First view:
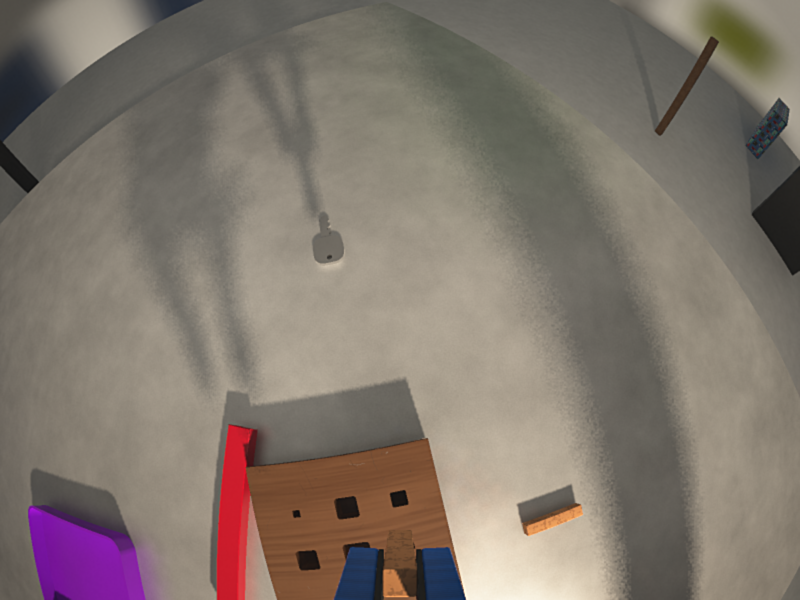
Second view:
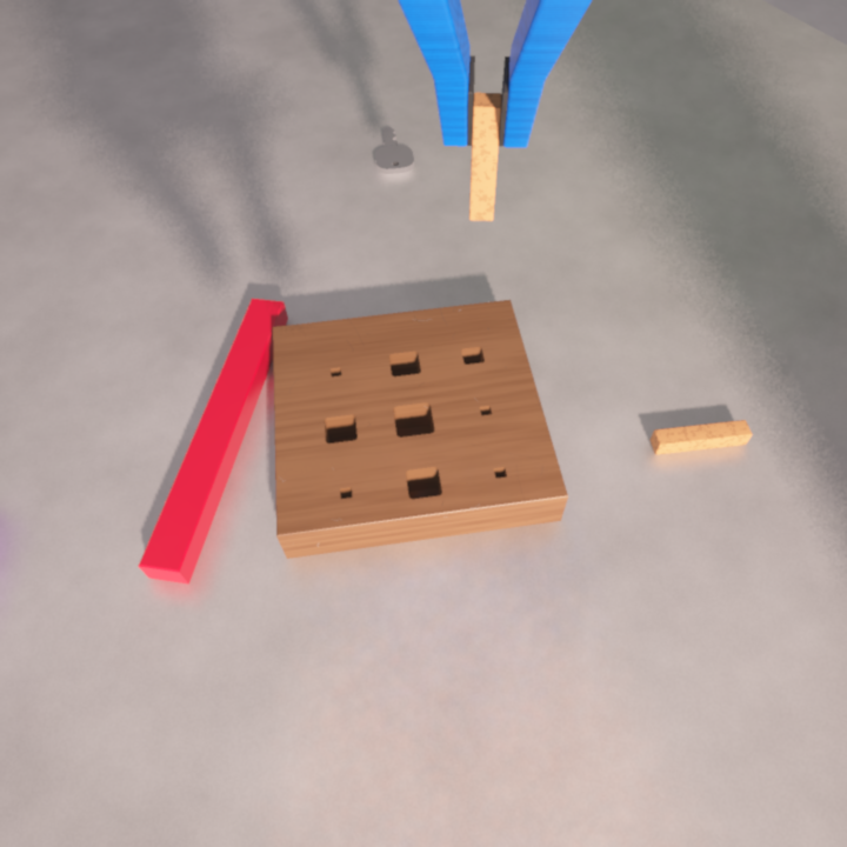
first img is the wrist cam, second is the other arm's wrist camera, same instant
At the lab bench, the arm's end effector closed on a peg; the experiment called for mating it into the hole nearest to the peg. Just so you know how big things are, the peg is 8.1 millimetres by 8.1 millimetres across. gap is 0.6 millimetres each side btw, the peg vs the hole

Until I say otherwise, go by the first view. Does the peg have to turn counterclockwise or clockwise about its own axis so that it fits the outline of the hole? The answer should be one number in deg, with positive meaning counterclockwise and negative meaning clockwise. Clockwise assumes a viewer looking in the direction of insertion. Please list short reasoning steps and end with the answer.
Across its tip, its midline runs from (388, 540) to (411, 540)
Matched to the hole, that would run from (388, 542) to (411, 538)
So it's rolled about 12° clockwise
Answer: 12

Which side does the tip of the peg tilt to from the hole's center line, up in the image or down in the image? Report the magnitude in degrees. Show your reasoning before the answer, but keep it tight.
Tip at (399, 540)
30 mm back along its center line: (399, 569)
If it were straight, that would be at (400, 571)
The difference has a component of 1.4 px up in the image
At about 3.23 px/mm, that's 1.4 / 3.23 = 0.4 mm
Its tail end leans asin(0.4 / 30) = 1° that way, so its tip points down in the image
Answer: 1 degree down

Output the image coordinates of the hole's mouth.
(399, 498)

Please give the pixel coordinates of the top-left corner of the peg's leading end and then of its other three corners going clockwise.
(388, 529), (411, 529), (411, 550), (388, 550)

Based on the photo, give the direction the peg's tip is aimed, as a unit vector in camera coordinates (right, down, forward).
[0.00, 0.40, 0.92]

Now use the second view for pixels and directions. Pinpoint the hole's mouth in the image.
(472, 355)

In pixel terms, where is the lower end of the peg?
(481, 213)

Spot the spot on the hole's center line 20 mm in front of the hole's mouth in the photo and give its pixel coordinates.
(474, 323)

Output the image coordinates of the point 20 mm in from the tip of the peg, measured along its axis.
(484, 160)

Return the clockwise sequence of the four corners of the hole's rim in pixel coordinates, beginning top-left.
(460, 348), (481, 346), (485, 362), (464, 365)

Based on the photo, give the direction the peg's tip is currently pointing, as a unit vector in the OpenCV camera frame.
[0.02, 0.58, 0.82]

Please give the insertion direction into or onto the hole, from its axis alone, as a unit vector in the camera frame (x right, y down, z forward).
[0.02, 0.56, 0.83]

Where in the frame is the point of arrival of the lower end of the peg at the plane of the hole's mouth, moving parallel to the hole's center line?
(473, 359)

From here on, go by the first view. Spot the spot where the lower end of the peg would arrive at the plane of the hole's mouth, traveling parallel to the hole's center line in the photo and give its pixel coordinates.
(399, 502)

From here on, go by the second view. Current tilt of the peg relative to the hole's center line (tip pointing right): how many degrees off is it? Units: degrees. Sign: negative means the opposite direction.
0
